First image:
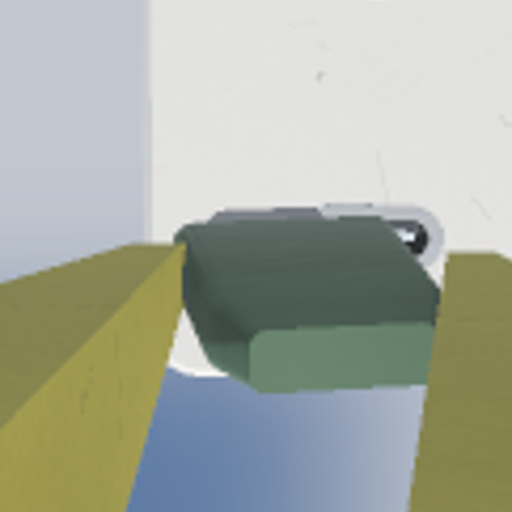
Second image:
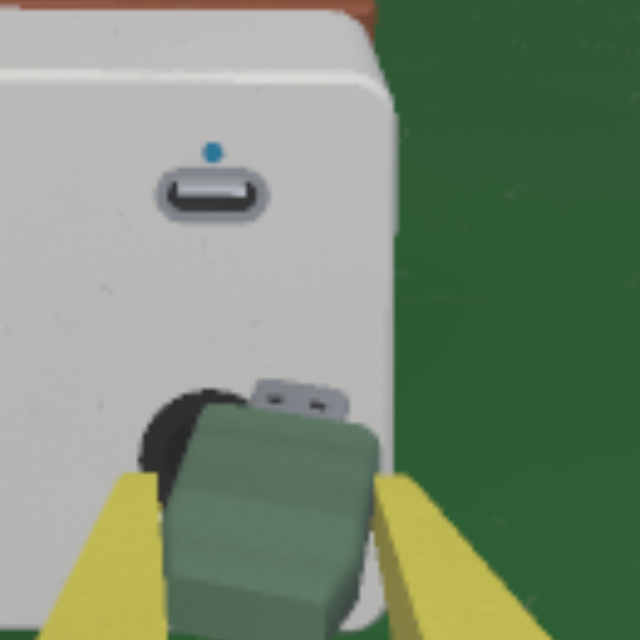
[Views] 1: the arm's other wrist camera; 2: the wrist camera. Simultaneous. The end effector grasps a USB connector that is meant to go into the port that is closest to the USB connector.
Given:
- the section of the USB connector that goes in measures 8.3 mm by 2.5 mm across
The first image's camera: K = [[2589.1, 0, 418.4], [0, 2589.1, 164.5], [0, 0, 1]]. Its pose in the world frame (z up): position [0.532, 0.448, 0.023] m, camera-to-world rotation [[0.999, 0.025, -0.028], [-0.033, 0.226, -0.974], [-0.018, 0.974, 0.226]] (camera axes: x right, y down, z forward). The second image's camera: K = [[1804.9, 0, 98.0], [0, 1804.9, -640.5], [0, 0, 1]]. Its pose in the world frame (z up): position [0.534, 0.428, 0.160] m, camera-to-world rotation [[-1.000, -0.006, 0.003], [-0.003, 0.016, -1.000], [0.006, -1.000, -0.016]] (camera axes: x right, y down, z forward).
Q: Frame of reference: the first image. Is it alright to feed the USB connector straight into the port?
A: No. Swing the USB connector's rear end 15° left, pivoting on its tip. Shift the USB connector 6.3 mm right and 6.7 mm toward the bottom of the picture. Then guide it straight in.
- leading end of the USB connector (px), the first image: (265, 225)
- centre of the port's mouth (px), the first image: (372, 237)
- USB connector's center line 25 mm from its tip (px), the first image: (332, 337)
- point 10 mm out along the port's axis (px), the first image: (365, 271)
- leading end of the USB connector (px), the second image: (302, 396)
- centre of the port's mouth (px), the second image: (212, 195)
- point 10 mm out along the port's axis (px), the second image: (218, 247)
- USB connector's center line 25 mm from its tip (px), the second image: (252, 582)
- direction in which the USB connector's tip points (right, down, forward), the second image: [0.25, 0.01, 0.97]
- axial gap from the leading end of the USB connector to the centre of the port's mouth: 22.4 mm
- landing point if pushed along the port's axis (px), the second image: (277, 262)
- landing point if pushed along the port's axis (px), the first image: (291, 153)

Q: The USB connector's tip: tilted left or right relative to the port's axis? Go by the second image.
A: right

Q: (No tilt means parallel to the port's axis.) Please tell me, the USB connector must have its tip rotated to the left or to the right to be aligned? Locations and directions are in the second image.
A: To the left.
